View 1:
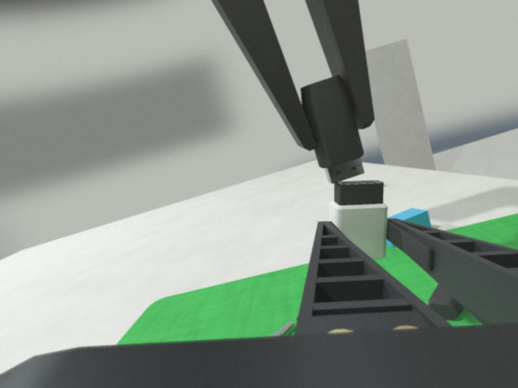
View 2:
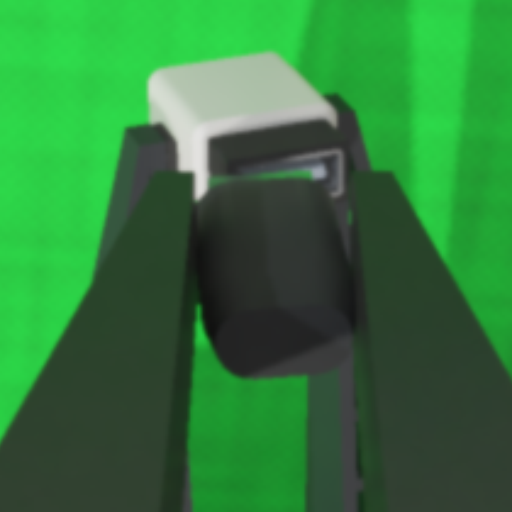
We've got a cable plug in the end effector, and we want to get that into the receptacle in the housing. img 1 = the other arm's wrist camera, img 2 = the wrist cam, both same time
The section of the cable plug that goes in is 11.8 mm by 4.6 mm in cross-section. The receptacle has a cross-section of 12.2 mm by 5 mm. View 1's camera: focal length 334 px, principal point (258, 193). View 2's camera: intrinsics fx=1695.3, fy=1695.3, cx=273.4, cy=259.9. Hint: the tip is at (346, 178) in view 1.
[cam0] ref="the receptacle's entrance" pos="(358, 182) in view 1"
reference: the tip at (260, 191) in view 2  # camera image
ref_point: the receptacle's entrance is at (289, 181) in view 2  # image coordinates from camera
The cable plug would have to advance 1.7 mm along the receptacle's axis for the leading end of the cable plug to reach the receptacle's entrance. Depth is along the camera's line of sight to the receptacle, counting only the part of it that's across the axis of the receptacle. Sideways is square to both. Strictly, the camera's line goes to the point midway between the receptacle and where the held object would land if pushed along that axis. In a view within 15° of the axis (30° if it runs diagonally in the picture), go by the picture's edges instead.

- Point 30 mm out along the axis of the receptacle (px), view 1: (360, 92)
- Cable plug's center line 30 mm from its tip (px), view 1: (322, 92)
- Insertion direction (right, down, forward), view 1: [0.04, 0.98, 0.19]
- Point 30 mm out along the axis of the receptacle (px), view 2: (394, 300)
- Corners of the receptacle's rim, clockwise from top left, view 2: (238, 170), (338, 152), (338, 191), (239, 209)
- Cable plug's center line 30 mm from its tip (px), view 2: (281, 324)
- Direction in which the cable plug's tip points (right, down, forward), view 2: [-0.08, -0.47, 0.88]
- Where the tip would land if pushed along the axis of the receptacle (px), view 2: (254, 185)
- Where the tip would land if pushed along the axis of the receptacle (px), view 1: (346, 182)

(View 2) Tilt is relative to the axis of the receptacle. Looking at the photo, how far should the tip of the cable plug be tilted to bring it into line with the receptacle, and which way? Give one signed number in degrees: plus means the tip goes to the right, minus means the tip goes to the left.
-13°

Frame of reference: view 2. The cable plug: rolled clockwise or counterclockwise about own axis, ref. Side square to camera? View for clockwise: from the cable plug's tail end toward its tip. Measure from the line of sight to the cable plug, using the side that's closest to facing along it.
Clockwise

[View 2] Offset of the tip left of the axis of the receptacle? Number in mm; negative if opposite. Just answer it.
3.3

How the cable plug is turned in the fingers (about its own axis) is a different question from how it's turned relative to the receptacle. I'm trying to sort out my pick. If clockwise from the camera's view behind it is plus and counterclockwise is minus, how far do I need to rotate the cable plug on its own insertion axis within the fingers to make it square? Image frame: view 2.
3°

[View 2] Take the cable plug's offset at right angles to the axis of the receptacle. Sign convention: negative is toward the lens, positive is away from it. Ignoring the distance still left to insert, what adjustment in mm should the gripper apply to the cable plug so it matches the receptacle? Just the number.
2.6

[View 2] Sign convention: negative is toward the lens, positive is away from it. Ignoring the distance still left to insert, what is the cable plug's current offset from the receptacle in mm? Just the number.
-2.6
